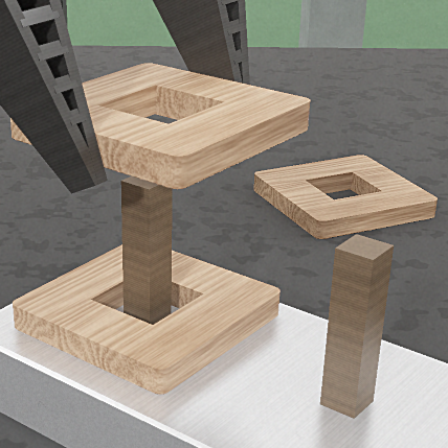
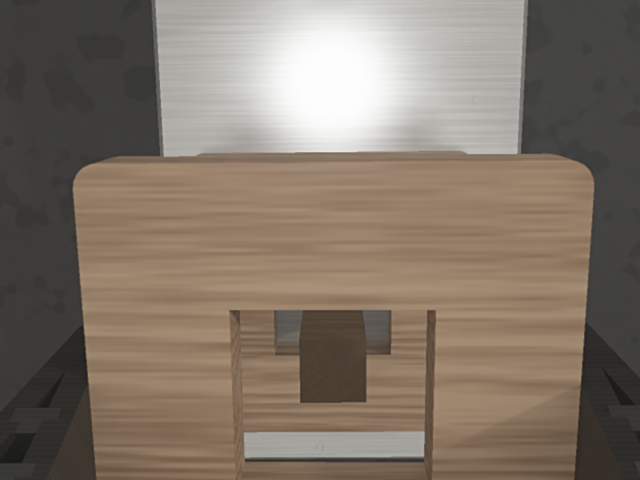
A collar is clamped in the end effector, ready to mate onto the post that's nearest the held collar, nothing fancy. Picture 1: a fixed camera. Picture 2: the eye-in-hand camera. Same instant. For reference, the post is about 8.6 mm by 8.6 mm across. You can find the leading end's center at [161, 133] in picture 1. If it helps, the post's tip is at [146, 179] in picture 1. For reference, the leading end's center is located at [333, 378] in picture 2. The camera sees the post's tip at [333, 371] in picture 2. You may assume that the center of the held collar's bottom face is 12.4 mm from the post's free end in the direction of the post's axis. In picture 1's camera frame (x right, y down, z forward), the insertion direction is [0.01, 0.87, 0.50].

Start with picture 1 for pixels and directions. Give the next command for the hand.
It's lined up and straight, so guide it straight on.
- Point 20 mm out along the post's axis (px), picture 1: [146, 97]
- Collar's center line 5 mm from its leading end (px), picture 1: [161, 112]
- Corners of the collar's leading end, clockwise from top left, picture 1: [7, 138], [146, 89], [311, 129], [179, 191]
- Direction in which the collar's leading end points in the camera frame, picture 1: [0.00, 0.87, 0.49]
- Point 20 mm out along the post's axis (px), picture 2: [333, 448]
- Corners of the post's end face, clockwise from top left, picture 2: [299, 340], [366, 339], [366, 402], [300, 402]
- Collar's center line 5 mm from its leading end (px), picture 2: [333, 397]
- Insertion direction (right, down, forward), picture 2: [0.01, -0.21, 0.98]
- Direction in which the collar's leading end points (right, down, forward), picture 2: [0.02, -0.20, 0.98]
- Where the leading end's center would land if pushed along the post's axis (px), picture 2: [333, 339]
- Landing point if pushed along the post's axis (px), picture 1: [160, 184]

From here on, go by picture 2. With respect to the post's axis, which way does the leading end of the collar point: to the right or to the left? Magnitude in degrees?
Right, 1°

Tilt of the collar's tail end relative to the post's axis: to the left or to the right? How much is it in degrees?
Left, 1°
